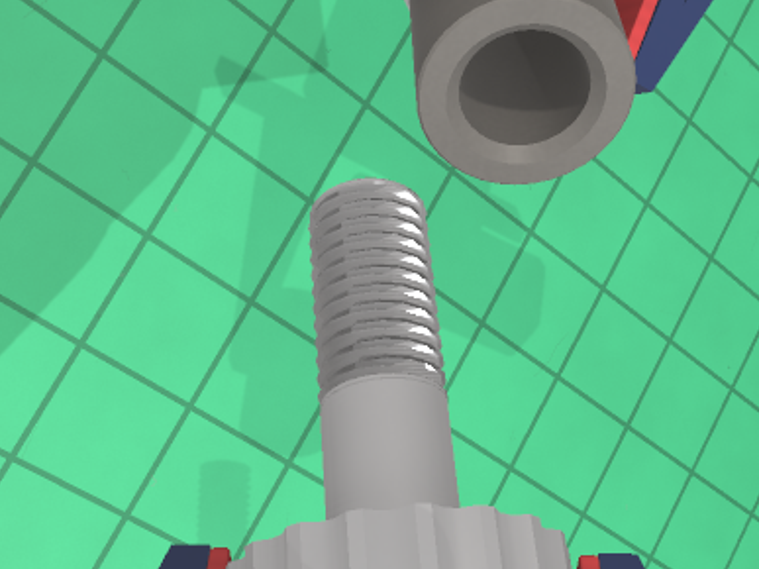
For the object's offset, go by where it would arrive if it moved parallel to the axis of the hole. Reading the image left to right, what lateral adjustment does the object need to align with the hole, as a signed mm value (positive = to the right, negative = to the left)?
+22.1 mm
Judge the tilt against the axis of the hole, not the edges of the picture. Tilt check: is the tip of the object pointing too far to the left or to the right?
left
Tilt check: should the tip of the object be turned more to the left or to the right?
right
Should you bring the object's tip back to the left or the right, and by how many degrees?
The right, 2°
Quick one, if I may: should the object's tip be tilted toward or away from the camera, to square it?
Away
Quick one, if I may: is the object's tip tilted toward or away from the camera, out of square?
Toward
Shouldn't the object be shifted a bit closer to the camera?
Yes
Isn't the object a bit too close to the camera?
No
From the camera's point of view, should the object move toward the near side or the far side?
Toward the near side.
